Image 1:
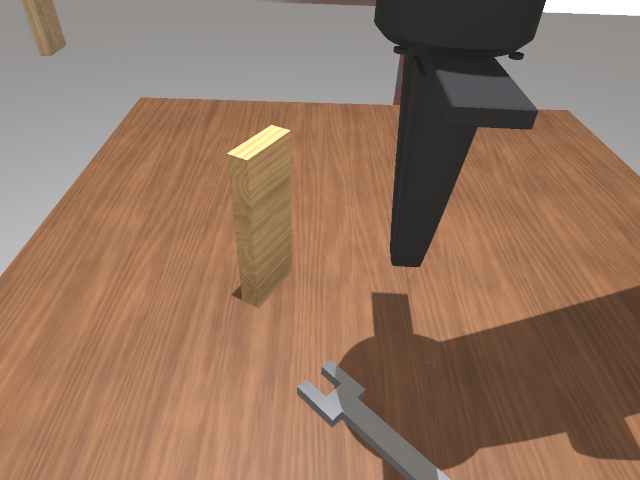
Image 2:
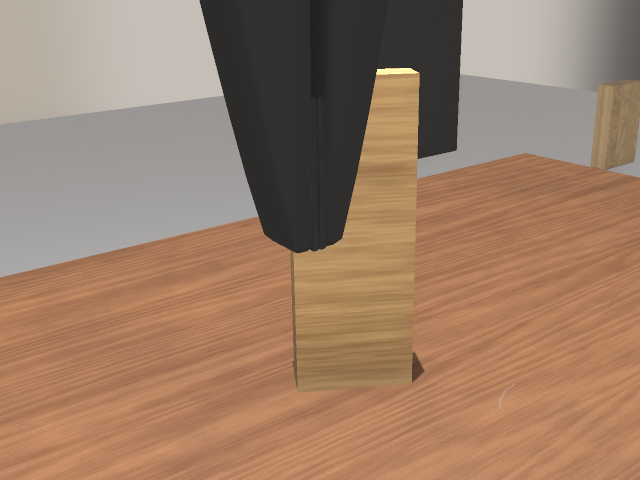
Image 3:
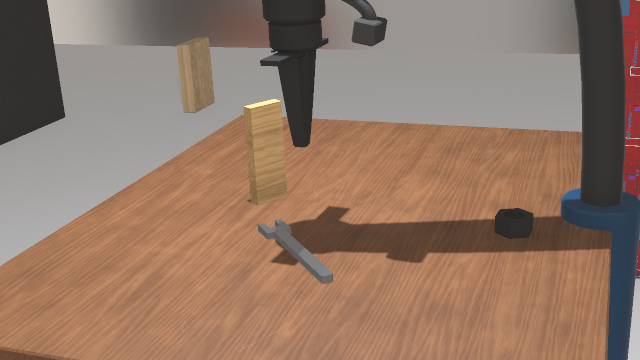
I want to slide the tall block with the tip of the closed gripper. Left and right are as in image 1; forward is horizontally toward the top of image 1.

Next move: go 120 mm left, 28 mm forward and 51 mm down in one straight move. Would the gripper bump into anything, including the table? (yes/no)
no
